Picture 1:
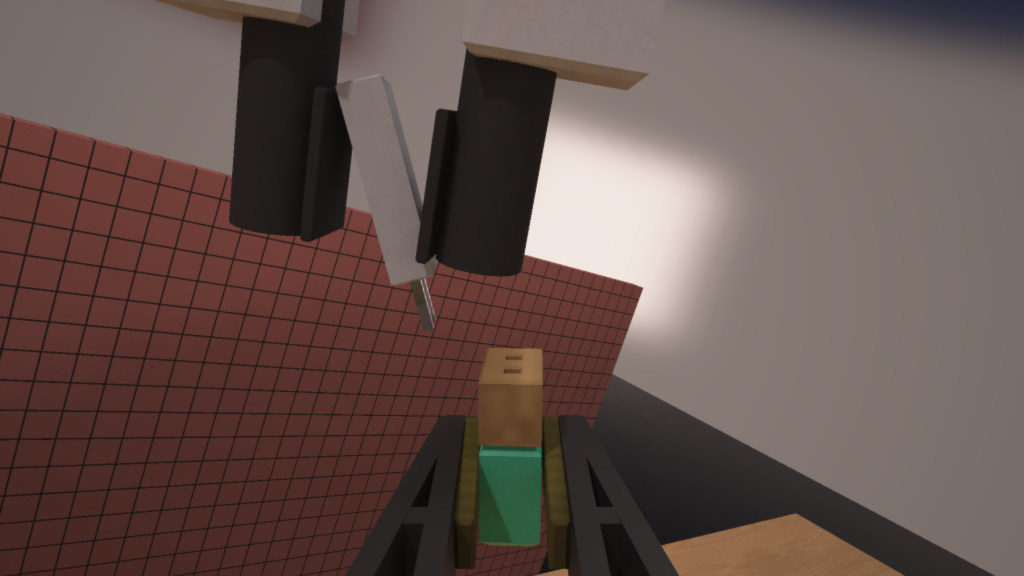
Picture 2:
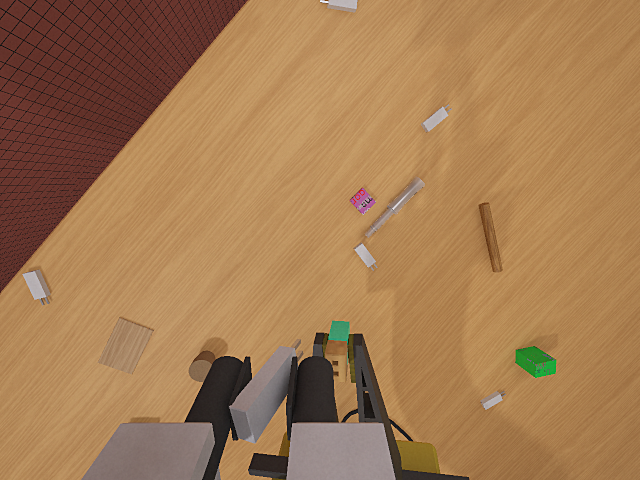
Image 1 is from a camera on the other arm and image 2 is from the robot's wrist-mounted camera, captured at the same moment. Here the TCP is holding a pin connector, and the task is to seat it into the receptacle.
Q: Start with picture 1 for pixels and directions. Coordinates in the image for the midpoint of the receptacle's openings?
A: [512, 363]

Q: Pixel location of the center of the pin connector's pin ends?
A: [429, 324]

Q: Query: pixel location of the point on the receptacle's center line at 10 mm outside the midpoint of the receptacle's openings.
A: [513, 290]

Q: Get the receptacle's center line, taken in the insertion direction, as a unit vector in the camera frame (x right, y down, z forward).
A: [0.00, 0.97, 0.23]

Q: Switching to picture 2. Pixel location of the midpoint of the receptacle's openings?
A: [335, 368]

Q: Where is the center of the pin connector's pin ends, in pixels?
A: [300, 346]

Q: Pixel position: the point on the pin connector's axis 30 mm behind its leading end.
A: [253, 409]

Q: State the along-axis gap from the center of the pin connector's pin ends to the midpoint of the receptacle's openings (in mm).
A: 1.9 mm

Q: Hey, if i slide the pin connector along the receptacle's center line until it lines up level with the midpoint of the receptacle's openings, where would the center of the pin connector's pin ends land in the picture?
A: [301, 343]

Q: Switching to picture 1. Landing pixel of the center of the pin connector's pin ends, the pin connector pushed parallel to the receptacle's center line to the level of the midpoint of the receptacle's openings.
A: [430, 336]

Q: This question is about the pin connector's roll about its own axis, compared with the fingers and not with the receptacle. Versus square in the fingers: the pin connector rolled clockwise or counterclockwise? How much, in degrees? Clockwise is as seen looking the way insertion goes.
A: counterclockwise, 9°

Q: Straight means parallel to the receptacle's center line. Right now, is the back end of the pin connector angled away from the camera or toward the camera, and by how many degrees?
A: Away from the camera, 2 degrees

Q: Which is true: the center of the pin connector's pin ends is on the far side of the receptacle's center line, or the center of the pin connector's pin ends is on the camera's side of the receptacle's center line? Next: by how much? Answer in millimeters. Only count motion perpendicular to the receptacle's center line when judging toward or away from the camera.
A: far side, 12.3 mm

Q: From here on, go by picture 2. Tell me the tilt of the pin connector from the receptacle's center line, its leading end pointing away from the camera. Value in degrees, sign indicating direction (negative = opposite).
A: -3

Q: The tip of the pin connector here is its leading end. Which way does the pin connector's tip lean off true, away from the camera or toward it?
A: Toward

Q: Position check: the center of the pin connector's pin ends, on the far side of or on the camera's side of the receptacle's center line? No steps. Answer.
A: camera's side

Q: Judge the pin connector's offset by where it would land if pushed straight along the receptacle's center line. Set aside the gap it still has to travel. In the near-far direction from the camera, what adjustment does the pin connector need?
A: Move it farther from the camera.
